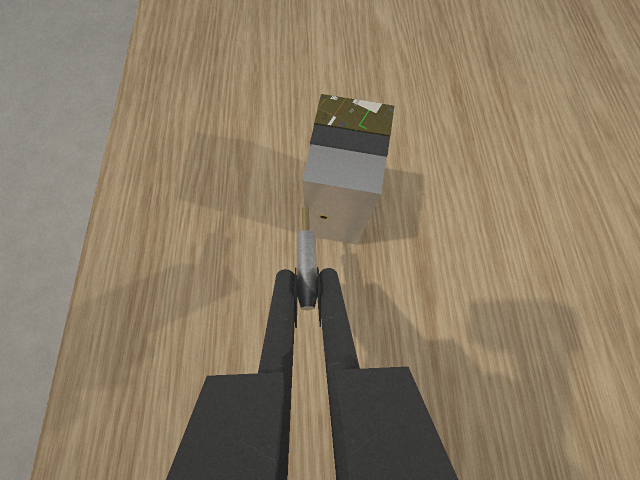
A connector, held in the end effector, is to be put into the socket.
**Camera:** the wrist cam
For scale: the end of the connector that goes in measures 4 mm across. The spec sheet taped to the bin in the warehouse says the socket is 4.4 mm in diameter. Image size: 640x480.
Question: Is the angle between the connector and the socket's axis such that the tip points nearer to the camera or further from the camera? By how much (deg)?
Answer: 13° further

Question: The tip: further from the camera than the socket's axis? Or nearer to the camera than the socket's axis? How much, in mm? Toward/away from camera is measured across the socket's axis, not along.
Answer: 9 mm nearer

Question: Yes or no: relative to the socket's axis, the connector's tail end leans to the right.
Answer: Yes

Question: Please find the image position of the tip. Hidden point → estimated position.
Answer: (305, 208)

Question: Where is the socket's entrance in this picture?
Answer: (323, 217)

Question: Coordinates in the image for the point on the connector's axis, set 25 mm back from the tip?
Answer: (306, 246)

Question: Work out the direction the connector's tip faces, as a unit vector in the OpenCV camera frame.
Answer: [-0.04, -0.87, 0.49]

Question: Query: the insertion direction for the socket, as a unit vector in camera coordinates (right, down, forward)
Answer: [0.18, -0.93, 0.30]

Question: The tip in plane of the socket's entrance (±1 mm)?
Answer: Yes

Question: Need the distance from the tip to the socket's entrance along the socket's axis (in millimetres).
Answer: 1

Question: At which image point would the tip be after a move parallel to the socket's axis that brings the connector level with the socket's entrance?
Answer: (305, 207)
